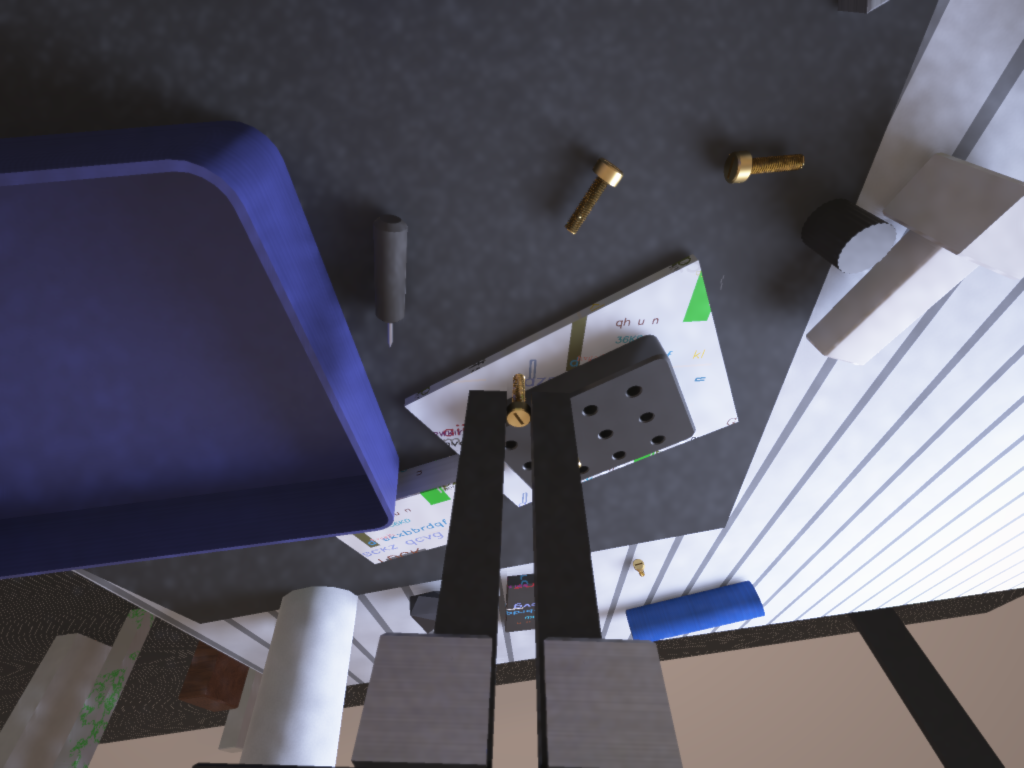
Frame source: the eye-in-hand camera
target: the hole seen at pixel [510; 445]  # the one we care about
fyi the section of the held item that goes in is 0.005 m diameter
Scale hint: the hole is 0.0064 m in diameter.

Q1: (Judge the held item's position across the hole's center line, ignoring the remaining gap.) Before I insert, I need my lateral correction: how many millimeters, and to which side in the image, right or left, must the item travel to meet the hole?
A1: 8.5 mm, left
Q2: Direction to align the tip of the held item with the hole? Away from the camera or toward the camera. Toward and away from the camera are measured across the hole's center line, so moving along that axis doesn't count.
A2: Away
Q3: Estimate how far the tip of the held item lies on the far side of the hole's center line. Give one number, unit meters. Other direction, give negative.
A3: -0.0439
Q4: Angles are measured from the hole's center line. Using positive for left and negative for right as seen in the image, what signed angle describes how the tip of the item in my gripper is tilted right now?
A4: -7.0°
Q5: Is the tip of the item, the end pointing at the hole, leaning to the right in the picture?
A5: Yes
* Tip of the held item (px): (518, 378)
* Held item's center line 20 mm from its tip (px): (518, 411)
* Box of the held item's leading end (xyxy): [513, 373, 524, 382]
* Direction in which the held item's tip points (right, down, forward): [0.02, -0.64, 0.77]
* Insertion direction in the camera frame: [-0.11, -0.69, 0.72]
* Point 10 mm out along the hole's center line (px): (512, 462)
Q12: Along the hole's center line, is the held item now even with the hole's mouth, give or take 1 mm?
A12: Yes
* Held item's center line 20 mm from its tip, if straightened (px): (525, 413)
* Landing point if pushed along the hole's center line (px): (518, 377)
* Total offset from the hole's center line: 0.0447 m
